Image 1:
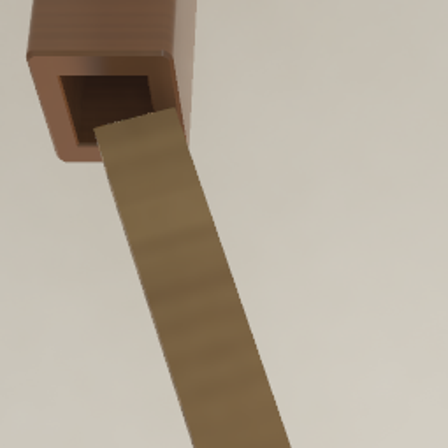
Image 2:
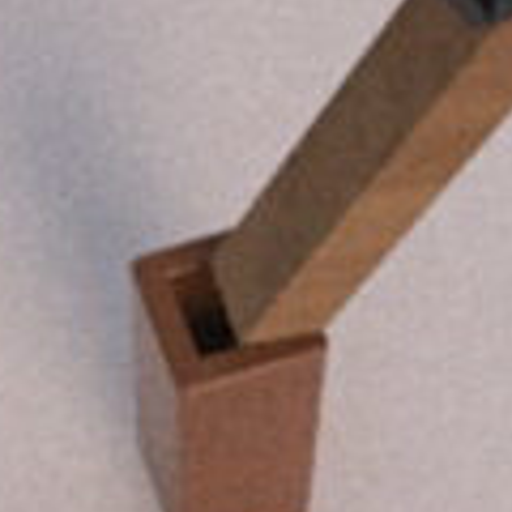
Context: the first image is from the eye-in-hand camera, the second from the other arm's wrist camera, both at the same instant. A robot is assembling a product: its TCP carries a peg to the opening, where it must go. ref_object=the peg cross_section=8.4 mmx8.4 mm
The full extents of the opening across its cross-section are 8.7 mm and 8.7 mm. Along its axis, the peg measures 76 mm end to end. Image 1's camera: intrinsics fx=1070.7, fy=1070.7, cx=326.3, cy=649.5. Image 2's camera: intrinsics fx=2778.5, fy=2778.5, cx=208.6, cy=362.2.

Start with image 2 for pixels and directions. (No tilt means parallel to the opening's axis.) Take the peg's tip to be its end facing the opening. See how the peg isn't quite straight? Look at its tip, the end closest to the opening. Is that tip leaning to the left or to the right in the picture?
Left
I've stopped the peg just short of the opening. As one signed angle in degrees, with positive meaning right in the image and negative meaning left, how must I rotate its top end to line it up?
-19°
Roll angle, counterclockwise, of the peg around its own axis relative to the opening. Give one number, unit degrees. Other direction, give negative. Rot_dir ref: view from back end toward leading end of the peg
0
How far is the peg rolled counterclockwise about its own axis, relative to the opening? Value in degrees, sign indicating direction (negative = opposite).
0
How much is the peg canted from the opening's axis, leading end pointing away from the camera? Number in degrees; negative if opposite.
-2
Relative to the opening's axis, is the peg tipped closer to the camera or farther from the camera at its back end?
Farther
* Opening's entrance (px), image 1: (111, 112)
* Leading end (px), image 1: (139, 144)
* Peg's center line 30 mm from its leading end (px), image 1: (222, 394)
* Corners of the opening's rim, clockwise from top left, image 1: (59, 77), (146, 77), (159, 144), (78, 144)
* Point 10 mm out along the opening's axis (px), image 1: (105, 190)
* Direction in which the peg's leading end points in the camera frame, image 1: [-0.31, -0.92, 0.23]
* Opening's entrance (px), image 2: (229, 302)
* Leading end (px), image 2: (265, 296)
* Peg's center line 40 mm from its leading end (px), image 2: (446, 71)
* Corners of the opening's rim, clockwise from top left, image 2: (167, 275), (258, 247), (291, 329), (199, 358)
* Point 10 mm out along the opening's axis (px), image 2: (231, 251)
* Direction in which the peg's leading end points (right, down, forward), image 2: [-0.33, 0.41, 0.85]
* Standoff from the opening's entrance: 2.6 mm
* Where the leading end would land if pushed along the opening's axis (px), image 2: (265, 309)
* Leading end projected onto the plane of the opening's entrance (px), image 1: (141, 125)
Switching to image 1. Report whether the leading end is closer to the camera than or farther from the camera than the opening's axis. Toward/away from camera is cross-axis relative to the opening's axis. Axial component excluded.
Farther
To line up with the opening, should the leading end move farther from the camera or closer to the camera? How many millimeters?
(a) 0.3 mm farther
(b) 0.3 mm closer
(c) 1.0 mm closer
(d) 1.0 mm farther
c
